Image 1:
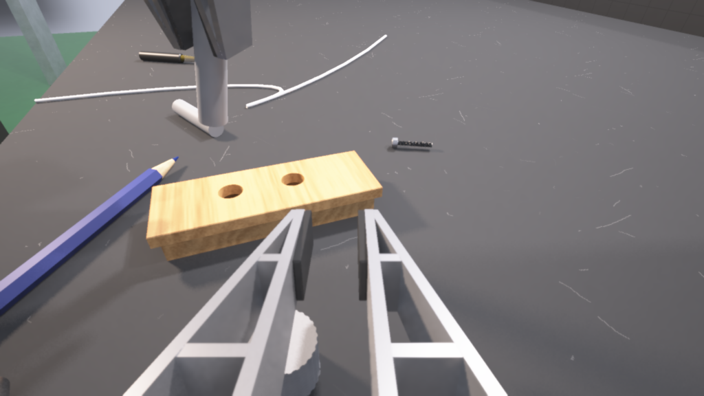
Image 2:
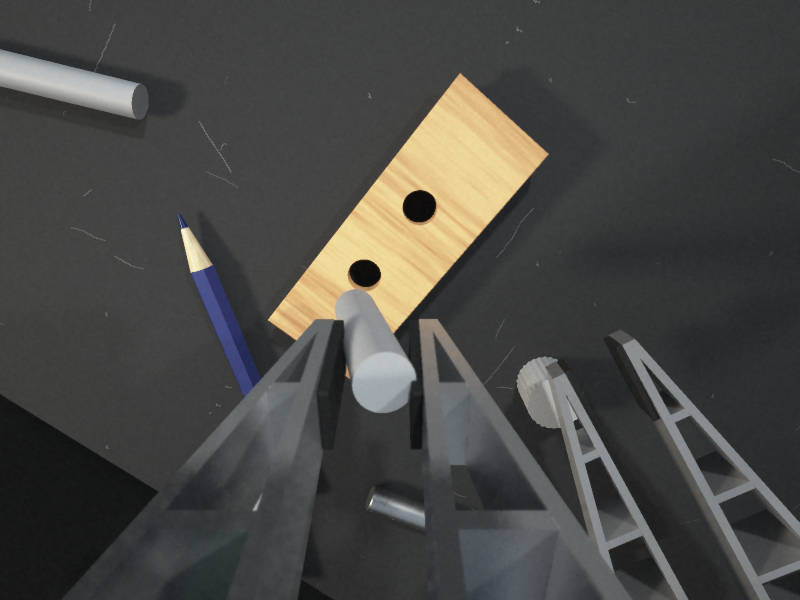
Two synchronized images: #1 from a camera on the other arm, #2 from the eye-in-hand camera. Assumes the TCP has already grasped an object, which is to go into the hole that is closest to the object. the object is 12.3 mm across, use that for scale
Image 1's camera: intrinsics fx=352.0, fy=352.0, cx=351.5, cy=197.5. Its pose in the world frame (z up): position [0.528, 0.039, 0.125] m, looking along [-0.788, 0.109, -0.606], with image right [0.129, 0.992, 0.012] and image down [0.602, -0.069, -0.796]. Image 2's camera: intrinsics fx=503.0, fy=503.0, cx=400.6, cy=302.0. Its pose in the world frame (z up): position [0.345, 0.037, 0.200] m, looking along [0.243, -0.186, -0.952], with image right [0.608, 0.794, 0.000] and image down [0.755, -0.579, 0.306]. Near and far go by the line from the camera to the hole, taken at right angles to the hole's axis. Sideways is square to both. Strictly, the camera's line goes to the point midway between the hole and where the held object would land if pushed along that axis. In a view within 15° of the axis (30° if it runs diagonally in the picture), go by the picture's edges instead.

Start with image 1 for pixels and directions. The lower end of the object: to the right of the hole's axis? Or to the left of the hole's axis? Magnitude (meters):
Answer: 0.0000 m
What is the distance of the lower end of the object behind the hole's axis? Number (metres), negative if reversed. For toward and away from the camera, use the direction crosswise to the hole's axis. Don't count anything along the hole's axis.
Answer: 0.0000
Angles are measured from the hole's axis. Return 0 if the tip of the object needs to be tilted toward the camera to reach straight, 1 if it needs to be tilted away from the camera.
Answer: 0
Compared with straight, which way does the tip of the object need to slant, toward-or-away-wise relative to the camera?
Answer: Toward the camera
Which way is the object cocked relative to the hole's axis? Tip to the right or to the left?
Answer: Left
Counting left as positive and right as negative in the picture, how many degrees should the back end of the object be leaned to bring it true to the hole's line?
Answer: 10°
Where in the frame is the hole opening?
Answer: (230, 191)
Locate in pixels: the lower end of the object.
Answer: (213, 120)
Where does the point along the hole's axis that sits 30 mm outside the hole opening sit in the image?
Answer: (217, 138)
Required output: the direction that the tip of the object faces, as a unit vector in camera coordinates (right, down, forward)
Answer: [-0.21, 0.77, 0.61]
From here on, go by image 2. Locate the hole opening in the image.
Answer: (364, 275)
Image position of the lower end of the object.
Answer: (355, 309)
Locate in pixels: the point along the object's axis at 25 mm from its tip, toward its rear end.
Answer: (364, 332)
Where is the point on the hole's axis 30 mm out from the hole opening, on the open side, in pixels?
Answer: (357, 299)
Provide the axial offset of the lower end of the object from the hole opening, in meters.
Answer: 0.0393
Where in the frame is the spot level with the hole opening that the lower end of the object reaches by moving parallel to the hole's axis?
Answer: (364, 275)
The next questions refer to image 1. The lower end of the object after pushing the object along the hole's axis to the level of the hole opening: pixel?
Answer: (230, 191)
